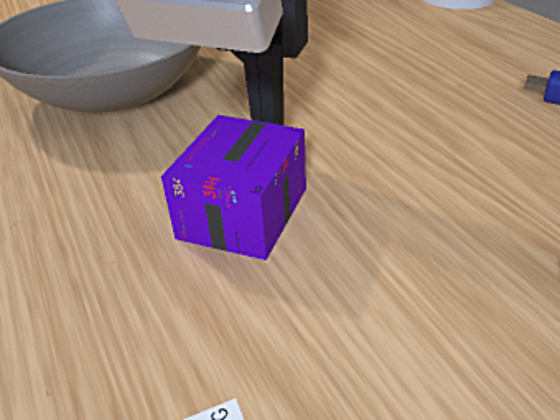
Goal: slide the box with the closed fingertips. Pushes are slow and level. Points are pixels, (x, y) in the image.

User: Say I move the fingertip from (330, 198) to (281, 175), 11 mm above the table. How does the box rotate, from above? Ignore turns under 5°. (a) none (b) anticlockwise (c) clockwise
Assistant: b
